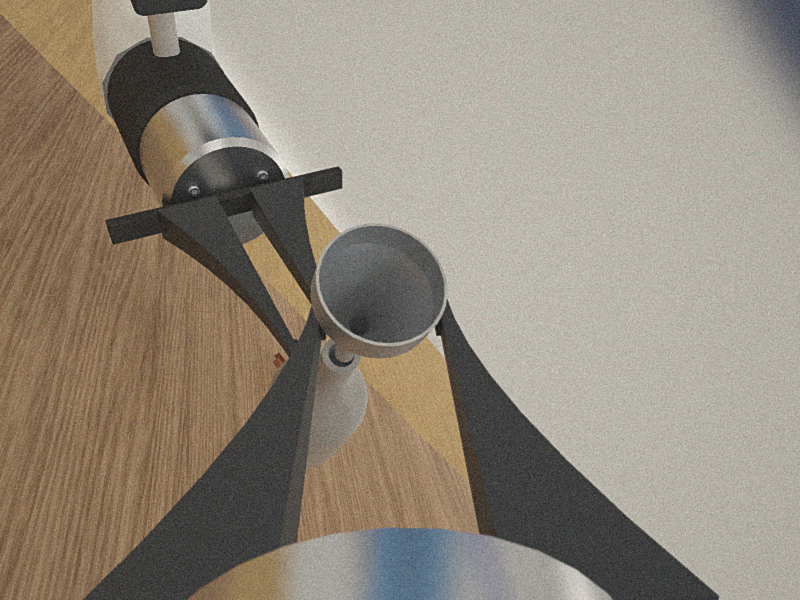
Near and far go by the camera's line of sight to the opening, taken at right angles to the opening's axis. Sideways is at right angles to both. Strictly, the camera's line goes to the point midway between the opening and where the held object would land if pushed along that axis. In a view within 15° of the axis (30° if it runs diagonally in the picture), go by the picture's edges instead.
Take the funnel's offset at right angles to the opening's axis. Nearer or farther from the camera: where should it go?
farther
